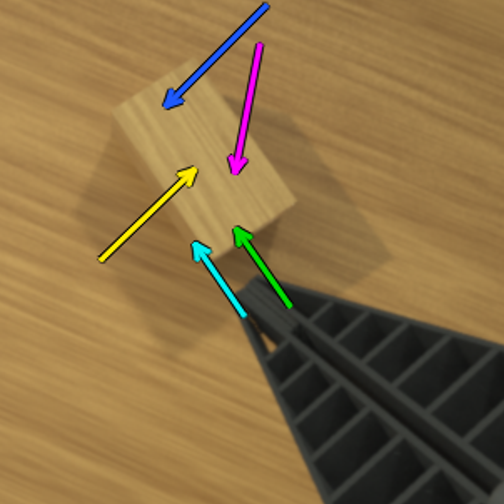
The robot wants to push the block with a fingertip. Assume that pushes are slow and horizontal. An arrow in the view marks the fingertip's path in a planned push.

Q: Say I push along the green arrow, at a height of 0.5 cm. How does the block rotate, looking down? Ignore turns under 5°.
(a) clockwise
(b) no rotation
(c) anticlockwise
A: b
